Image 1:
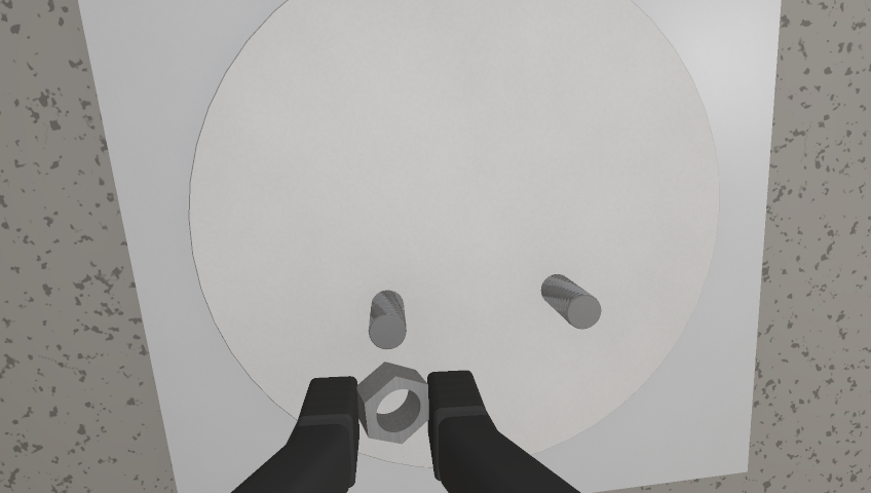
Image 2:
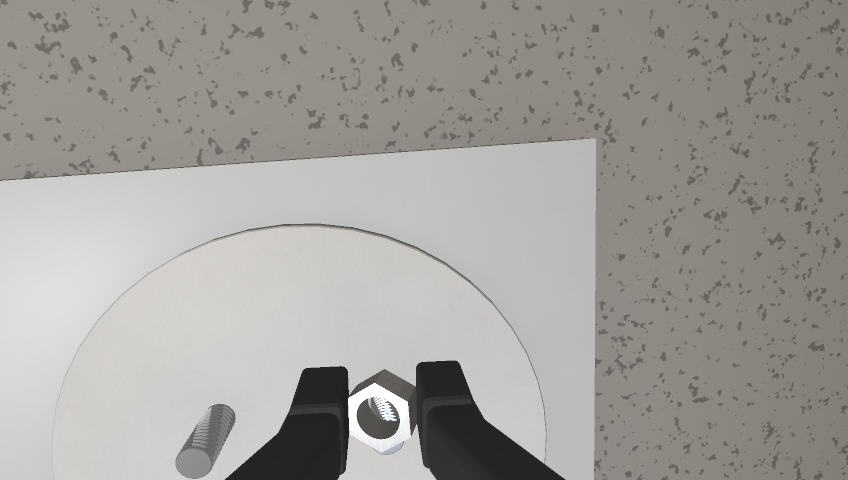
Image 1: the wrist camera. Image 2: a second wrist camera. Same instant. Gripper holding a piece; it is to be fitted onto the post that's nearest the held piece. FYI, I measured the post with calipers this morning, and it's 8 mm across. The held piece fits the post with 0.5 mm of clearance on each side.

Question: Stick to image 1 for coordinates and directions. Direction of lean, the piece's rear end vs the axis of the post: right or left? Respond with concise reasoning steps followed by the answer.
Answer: Leading end at (387, 393)
10 mm back along its center line: (404, 419)
If it were straight, that would be at (387, 420)
The difference has a component of 17.1 px right
At about 5.46 px/mm, that's 17.1 / 5.46 = 3.1 mm
Its rear end leans asin(3.1 / 10) = 18° that way, so its leading end points left
Answer: Right

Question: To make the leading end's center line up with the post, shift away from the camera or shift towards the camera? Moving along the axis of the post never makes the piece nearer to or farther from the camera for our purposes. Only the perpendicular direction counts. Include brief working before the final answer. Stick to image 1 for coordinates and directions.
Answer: Image 1: leading end at (387, 393), post at (387, 332)
Image 2: leading end at (388, 401), post at (387, 440)
Let g be the gap along the axis, d the offset away from image 1's camera, and s the offset to the right in image 1
s ≈ -0.1 mm
In image 1 it looks 12.2 mm out along the axis: 0.36 g + 0.93 d = 12.2
In image 2 it looks -7.5 mm out along the axis: 0.56 g - 0.83 d - 0.03 s = -7.5
Solving: g = 3.8 mm, d = 11.6 mm
Answer: Towards

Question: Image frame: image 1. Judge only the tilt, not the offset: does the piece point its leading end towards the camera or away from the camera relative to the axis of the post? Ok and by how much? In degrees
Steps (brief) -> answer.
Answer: Leading end at (387, 393)
10 mm back along its center line: (404, 419)
If it were straight, that would be at (387, 420)
The difference has a component of 1.6 px away from the camera
At about 4.94 px/mm, that's 1.6 / 4.94 = 0.3 mm
Its rear end leans asin(0.3 / 10) = 2° that way, so its leading end points towards the camera
Answer: Towards, 2°
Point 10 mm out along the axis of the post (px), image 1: (387, 352)
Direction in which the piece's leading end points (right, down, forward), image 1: [-0.41, -0.22, 0.89]
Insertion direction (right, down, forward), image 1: [-0.10, -0.20, 0.98]
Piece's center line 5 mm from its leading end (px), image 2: (380, 413)
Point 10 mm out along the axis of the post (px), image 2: (388, 470)
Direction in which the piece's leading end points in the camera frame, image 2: [0.22, -0.16, 0.96]
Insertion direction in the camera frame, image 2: [-0.10, -0.20, 0.98]
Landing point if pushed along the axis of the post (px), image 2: (387, 392)
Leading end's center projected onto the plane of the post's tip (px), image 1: (387, 384)

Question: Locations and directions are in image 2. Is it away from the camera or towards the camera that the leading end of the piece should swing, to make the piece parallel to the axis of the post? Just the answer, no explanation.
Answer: Towards
